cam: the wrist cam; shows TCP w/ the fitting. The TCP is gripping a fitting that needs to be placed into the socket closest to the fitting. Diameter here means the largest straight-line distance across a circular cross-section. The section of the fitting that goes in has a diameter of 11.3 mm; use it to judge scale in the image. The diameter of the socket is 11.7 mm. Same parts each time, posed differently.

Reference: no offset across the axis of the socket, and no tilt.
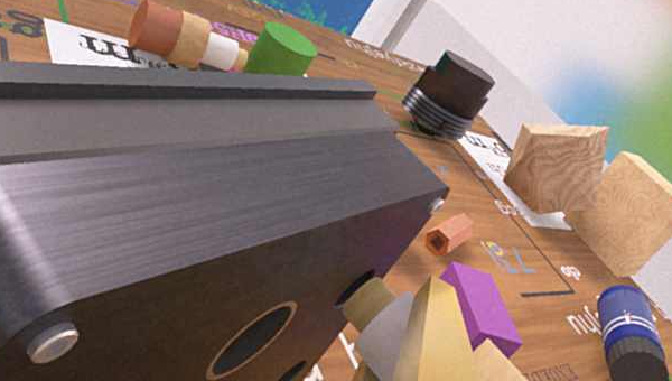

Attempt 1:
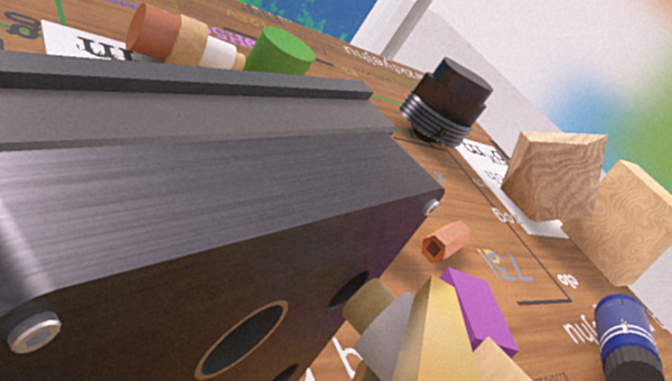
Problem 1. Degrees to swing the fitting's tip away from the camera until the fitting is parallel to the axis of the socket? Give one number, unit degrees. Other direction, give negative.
1.1
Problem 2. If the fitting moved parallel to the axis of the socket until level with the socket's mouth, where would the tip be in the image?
(353, 288)

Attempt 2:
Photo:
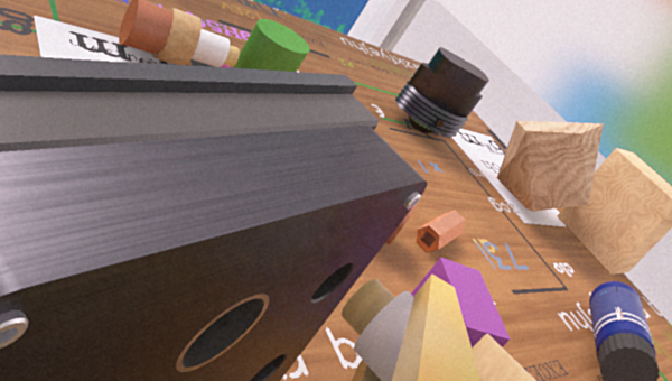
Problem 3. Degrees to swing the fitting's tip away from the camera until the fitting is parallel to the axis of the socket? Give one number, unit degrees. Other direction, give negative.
-1.4
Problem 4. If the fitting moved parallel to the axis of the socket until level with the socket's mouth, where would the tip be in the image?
(341, 276)

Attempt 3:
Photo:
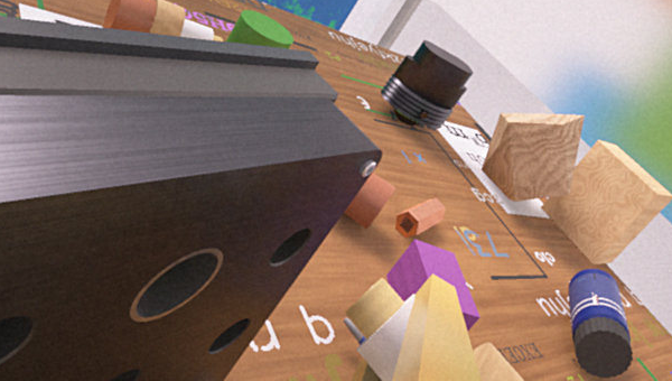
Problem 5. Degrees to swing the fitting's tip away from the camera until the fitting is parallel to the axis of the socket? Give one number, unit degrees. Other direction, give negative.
10.7
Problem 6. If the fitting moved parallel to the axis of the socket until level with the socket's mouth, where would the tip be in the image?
(305, 228)

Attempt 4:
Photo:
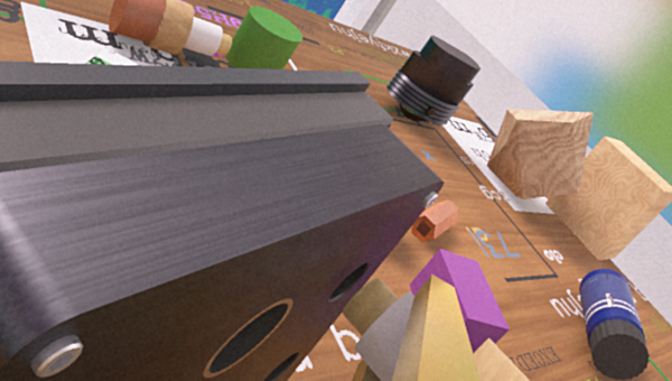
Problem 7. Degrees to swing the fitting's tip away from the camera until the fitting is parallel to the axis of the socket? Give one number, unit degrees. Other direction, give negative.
-0.3
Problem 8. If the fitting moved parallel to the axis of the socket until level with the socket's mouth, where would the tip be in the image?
(349, 282)

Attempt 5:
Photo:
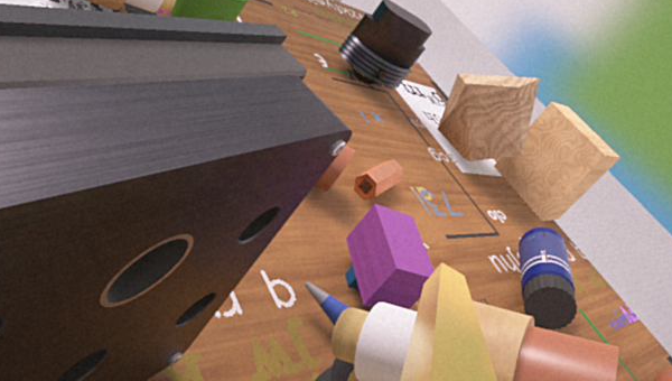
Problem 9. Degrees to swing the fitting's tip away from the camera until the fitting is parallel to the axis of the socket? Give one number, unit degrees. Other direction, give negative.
-21.5
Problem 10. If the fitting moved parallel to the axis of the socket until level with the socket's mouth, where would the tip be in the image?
(256, 232)

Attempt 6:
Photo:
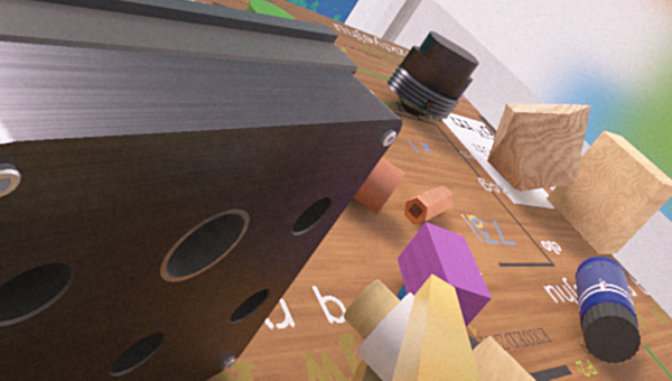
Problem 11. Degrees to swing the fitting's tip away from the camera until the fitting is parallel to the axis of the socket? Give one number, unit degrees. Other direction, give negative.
5.7
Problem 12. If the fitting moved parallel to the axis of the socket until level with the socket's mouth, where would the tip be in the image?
(298, 227)

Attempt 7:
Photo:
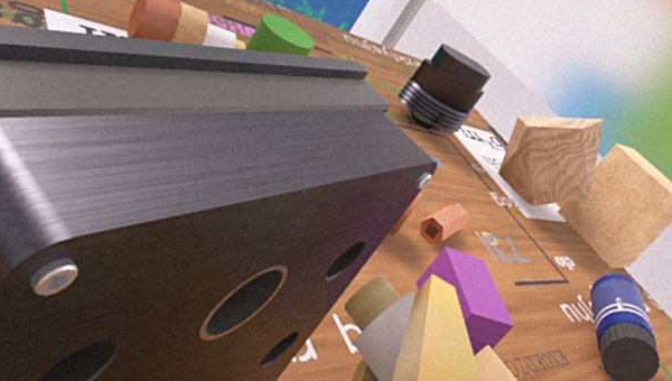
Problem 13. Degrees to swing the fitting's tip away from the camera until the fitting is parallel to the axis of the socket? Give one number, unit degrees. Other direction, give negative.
2.5
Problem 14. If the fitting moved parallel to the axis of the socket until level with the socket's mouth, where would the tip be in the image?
(339, 263)
